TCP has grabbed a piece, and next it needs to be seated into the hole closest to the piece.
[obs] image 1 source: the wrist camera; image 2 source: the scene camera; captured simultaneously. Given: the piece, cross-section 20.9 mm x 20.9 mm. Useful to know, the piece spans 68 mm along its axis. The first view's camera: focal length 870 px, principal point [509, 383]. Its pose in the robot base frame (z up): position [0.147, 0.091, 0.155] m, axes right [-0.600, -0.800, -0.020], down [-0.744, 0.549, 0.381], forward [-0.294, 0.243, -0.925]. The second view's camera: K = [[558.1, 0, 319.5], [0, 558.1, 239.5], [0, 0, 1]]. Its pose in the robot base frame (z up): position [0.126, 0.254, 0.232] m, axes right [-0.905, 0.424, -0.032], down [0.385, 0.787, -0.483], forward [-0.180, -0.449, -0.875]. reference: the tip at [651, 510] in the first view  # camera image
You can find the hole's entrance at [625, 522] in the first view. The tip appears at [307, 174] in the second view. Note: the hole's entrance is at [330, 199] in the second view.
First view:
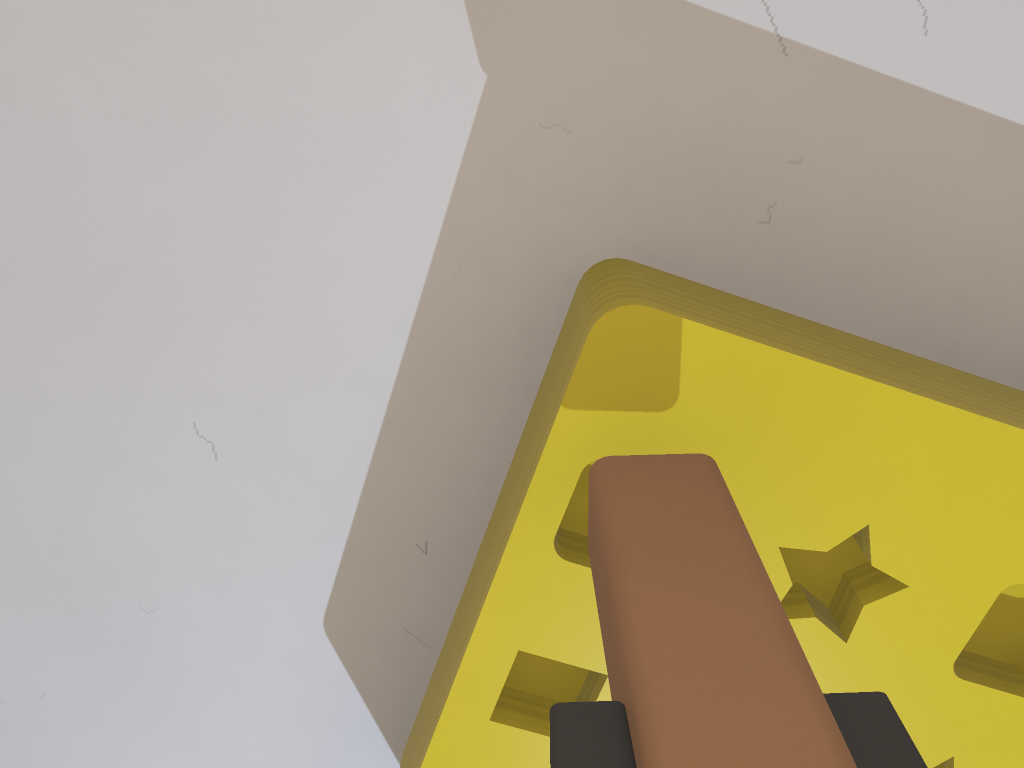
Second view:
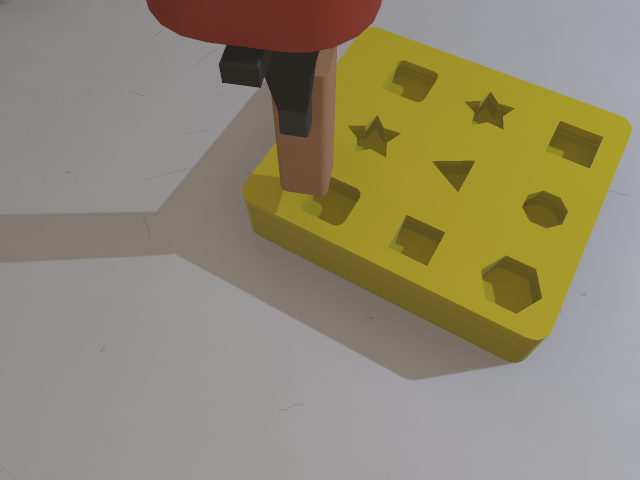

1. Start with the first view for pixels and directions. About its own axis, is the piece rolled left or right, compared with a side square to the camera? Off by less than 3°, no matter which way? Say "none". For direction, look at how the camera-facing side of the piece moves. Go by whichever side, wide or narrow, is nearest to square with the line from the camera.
Right
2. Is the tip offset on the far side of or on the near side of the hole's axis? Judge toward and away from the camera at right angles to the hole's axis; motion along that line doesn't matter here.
Near side
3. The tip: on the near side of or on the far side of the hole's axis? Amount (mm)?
9.9 mm to the near side
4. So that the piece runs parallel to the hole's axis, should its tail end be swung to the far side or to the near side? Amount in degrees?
2° to the near side
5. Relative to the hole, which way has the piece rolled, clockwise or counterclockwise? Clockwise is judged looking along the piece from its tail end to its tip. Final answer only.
Counterclockwise
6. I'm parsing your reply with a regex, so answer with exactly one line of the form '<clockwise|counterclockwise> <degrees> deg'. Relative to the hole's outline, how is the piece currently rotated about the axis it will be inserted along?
counterclockwise 20 deg
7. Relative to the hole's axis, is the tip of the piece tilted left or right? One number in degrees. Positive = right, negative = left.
-1
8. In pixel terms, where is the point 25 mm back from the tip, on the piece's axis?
[680, 607]
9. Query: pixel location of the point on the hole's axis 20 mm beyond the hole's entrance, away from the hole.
[638, 588]
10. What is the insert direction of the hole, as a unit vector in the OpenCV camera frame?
[0.02, -0.38, 0.92]
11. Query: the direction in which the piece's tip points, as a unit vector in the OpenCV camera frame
[-0.01, -0.41, 0.91]
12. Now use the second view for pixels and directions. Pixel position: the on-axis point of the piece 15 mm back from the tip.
[306, 153]
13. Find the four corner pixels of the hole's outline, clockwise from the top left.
[321, 172], [363, 191], [340, 228], [296, 207]
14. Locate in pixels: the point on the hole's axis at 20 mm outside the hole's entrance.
[329, 173]
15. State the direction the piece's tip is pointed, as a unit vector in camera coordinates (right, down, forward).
[0.00, 0.50, 0.86]
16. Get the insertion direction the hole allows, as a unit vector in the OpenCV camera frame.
[0.03, 0.48, 0.88]
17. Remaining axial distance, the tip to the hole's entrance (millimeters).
13.5 mm
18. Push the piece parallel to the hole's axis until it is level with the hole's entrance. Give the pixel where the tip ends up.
[308, 191]
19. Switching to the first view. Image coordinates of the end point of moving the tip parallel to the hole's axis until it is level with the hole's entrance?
[641, 471]
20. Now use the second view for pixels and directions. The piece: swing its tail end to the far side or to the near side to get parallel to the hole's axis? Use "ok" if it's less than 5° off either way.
ok
